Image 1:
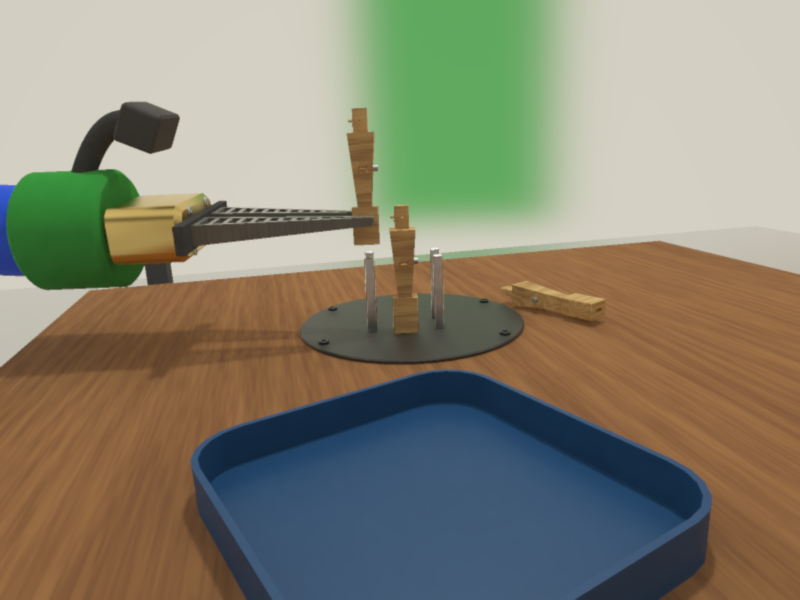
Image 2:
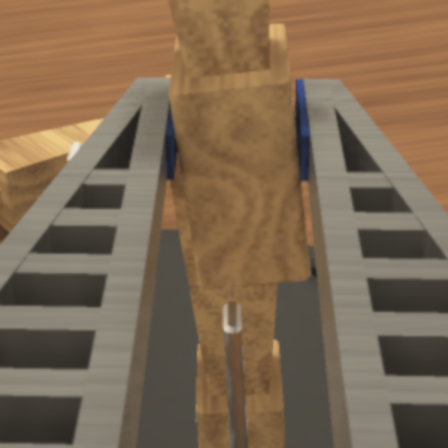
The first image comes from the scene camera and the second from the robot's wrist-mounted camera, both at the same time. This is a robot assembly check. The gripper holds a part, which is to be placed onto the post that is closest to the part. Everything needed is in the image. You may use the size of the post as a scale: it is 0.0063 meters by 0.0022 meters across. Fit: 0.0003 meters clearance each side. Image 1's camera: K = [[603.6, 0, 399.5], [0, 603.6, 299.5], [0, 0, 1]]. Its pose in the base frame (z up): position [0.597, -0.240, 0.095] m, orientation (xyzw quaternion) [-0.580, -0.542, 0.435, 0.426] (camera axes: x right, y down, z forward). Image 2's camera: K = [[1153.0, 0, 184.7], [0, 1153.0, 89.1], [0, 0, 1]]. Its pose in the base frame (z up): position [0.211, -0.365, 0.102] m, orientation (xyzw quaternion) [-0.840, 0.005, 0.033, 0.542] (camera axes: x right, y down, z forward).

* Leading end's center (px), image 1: (367, 244)
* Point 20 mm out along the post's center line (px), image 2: (224, 166)
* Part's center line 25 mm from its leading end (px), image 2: (228, 48)
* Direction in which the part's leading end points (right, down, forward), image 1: [0.05, 0.98, 0.19]
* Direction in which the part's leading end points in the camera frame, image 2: [0.13, 0.90, 0.41]
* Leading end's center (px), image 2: (253, 245)
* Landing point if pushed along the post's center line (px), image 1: (368, 258)
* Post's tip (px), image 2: (232, 313)
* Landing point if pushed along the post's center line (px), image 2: (256, 314)
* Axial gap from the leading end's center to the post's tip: 10 mm
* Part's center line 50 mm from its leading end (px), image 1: (362, 164)
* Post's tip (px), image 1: (368, 257)
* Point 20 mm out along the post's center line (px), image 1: (366, 227)
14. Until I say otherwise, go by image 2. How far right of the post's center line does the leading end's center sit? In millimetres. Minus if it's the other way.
3
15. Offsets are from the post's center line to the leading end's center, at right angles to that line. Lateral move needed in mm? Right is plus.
-3 mm
